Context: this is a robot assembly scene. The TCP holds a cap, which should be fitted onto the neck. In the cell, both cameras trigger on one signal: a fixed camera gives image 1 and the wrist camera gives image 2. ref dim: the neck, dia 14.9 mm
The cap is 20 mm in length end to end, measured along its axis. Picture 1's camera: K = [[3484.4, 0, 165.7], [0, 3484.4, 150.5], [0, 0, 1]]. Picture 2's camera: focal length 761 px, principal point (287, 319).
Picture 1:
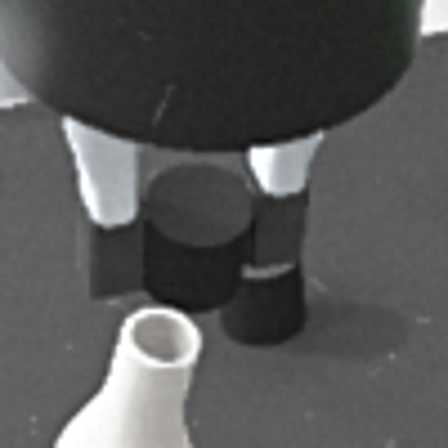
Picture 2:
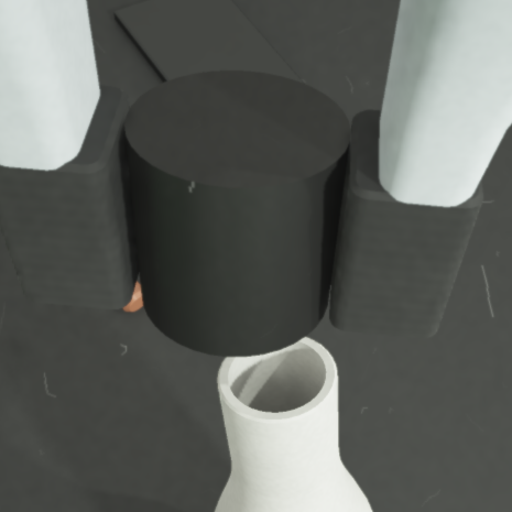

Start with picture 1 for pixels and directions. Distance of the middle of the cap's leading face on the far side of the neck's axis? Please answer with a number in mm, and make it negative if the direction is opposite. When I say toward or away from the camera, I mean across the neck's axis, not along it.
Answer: 3
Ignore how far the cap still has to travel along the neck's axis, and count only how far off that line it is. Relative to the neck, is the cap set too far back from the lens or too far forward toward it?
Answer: Too far back from the lens, 3 mm.
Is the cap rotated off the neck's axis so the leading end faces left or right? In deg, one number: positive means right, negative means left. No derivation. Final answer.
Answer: 6
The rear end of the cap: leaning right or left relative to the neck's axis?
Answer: left
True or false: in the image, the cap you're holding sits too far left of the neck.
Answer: False
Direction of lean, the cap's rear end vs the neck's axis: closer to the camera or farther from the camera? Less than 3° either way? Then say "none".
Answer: closer
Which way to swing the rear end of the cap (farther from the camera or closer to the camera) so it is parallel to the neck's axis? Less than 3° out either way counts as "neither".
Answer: farther
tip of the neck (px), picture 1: (162, 337)
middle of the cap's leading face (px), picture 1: (190, 272)
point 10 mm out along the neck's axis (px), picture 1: (171, 303)
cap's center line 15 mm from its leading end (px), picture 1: (196, 221)
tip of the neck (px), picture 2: (277, 373)
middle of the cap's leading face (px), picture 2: (236, 290)
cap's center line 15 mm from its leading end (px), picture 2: (238, 172)
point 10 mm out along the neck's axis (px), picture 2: (271, 316)
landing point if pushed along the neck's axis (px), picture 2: (249, 386)
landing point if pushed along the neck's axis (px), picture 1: (174, 327)
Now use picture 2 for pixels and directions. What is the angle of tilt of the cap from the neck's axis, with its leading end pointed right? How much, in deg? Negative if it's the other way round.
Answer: -7
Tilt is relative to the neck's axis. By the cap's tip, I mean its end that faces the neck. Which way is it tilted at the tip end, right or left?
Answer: left
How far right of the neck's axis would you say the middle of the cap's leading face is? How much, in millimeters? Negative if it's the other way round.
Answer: -4
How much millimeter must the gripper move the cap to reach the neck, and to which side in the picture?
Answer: 4 mm to the right
